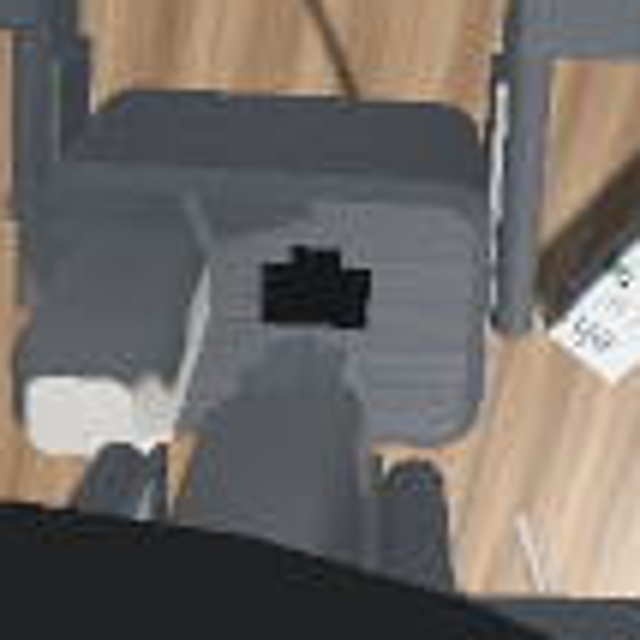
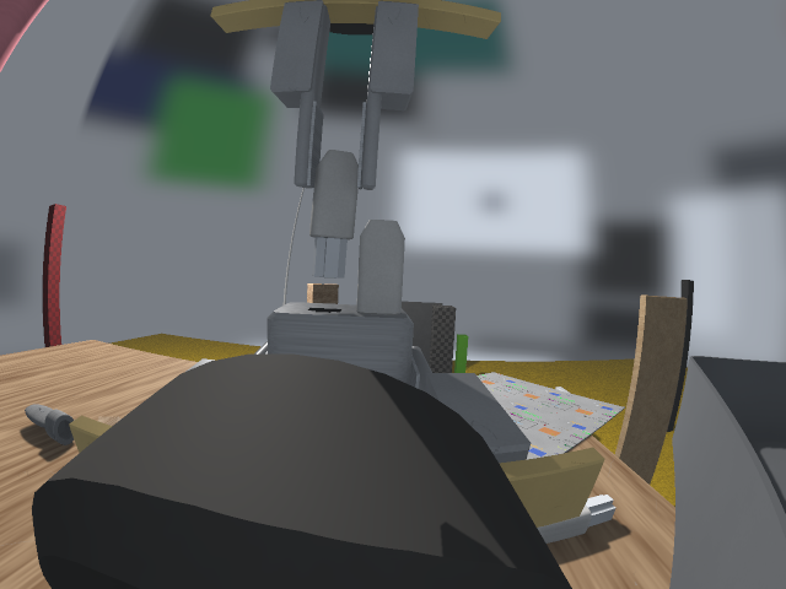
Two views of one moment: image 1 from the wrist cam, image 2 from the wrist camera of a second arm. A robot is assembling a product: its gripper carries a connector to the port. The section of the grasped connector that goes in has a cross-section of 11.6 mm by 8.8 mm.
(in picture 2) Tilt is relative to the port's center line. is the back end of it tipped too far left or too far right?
right

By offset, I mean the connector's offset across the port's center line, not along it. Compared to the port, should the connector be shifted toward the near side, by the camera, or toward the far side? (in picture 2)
Toward the near side, 5.3 mm.

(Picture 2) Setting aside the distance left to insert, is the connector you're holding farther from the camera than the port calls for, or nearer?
Farther

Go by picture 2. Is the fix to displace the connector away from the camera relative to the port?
No

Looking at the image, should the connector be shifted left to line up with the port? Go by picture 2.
Yes

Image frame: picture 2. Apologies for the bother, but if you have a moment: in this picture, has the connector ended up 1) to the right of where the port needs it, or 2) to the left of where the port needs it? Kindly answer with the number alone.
1
